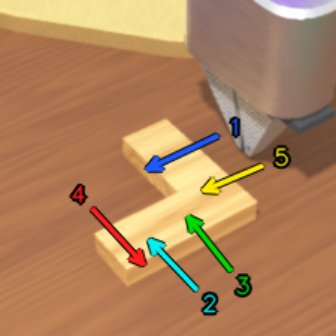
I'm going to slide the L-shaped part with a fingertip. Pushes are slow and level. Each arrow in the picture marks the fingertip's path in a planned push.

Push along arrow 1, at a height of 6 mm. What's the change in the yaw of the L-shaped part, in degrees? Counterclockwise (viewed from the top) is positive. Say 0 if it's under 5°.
25
